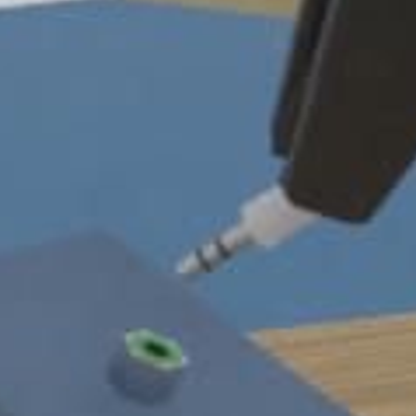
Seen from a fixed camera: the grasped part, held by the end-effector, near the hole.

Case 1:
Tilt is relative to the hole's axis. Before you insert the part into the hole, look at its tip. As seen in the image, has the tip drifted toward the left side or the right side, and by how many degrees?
The left side, 31 degrees
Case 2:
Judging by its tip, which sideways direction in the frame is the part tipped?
Left
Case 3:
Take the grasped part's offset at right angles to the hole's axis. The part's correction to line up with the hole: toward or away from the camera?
Toward
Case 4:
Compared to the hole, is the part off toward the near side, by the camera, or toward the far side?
Toward the far side, 3.0 mm.
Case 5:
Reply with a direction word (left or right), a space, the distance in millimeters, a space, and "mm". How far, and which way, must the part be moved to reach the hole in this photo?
right 1.2 mm
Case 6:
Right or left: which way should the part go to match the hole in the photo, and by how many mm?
Right, 1.2 mm
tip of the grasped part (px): (181, 274)
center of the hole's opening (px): (155, 349)
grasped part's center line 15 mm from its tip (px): (262, 223)
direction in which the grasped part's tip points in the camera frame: [-0.70, 0.44, 0.57]
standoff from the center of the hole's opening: 11.4 mm
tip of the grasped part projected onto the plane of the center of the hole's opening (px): (152, 338)
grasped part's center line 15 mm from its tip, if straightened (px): (220, 188)
